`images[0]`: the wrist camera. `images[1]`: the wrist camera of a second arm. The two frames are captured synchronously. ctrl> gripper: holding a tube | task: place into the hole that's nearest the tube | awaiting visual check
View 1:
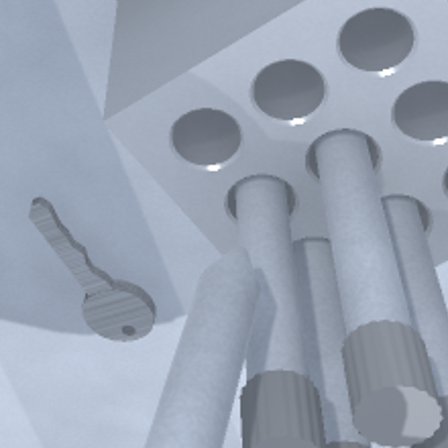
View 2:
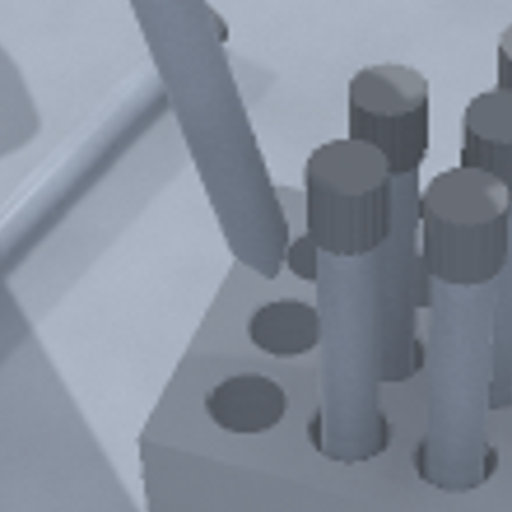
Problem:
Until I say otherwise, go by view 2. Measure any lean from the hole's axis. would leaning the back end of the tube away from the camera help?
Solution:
yes
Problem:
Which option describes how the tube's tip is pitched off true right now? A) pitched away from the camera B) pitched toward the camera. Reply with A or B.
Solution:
A
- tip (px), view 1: (240, 252)
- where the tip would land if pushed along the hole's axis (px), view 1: (233, 146)
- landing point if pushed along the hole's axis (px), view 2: (278, 393)
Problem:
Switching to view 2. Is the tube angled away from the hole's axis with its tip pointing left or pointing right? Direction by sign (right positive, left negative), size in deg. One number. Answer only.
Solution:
12
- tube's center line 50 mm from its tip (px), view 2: (187, 53)
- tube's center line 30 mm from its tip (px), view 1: (199, 392)
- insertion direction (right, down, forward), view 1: [0.09, -0.46, 0.89]
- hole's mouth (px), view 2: (247, 401)
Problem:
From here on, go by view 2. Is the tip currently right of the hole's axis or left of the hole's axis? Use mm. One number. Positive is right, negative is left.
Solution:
5.0
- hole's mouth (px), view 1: (206, 139)
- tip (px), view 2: (272, 272)
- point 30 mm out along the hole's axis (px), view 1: (209, 250)
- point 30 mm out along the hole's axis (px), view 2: (239, 273)
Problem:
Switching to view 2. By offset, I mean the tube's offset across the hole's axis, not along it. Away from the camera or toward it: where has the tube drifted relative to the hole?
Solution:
Away from it
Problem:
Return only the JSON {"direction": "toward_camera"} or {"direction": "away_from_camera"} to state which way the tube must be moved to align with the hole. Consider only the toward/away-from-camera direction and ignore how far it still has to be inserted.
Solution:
{"direction": "toward_camera"}
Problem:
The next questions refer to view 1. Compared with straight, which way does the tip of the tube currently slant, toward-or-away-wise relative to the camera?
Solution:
Away from the camera
